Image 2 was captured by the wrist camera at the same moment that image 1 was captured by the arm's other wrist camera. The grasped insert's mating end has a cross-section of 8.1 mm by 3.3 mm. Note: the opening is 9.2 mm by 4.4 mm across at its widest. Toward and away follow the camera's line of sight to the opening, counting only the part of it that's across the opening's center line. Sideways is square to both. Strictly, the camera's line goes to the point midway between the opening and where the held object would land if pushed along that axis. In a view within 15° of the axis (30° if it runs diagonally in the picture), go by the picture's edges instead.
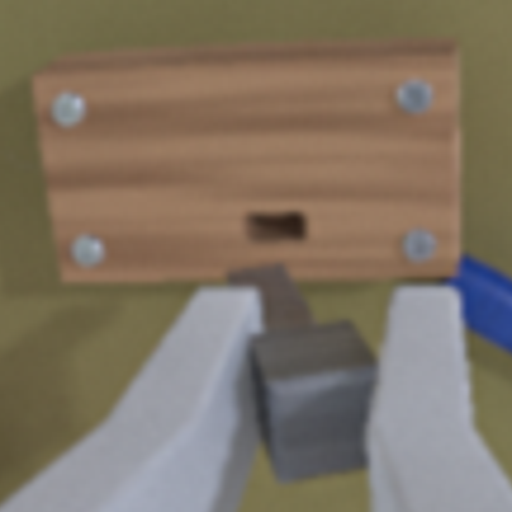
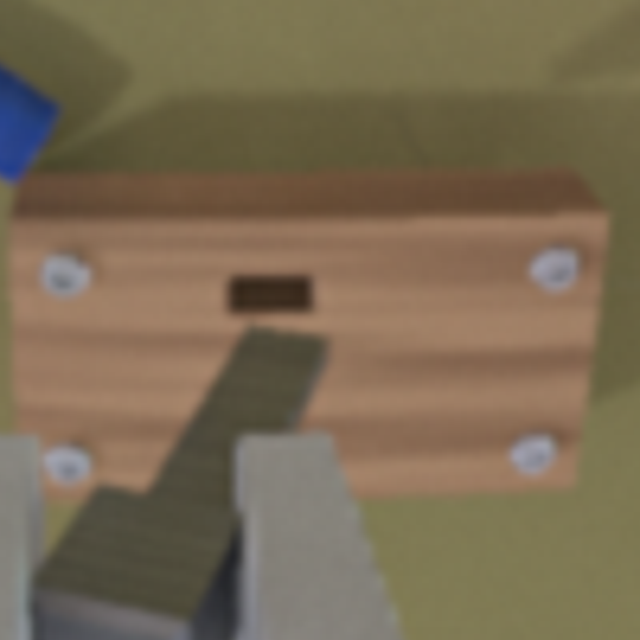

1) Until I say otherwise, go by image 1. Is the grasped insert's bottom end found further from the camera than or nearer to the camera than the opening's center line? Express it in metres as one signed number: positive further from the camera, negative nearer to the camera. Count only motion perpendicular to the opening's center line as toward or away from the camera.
0.0017

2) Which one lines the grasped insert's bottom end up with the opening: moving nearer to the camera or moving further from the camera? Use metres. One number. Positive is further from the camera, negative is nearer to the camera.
-0.0017

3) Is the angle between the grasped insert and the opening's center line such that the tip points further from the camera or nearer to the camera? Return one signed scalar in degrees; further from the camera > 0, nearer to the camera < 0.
13

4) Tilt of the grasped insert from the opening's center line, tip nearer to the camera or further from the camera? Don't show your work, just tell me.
Further

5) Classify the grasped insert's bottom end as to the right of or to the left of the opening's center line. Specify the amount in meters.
Right, 0.0008 m

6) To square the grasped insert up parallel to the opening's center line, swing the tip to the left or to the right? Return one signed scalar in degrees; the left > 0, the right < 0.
-16

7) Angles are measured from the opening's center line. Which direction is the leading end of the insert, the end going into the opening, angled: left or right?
left
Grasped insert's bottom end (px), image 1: (256,277)
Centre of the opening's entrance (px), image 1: (274,227)
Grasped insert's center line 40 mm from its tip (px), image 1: (316,401)
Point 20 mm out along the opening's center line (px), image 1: (247,282)
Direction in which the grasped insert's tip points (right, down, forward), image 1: [-0.34, -0.39, 0.85]
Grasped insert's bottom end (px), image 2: (287,343)
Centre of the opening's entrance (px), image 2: (273,295)
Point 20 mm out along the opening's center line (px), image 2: (291,390)
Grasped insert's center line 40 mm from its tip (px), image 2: (138,613)
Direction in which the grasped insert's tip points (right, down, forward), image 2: [0.35, -0.28, 0.89]
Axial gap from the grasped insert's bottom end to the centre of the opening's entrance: 0.0143 m
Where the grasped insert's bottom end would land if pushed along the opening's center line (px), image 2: (275,279)
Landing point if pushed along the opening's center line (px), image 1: (274,239)
